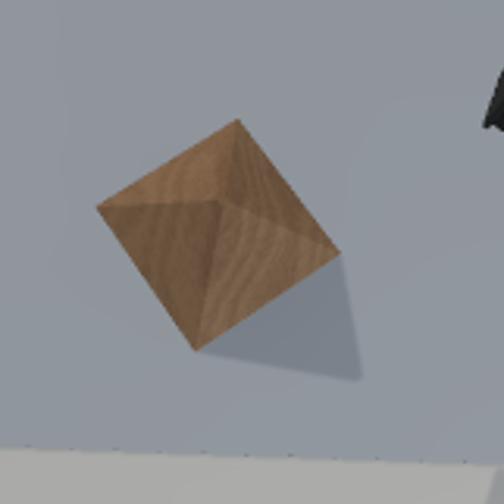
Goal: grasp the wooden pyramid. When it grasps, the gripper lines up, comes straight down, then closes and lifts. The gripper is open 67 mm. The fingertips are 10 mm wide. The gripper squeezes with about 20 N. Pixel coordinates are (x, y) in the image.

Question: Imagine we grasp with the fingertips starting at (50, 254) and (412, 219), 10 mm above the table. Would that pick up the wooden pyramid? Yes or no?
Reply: No
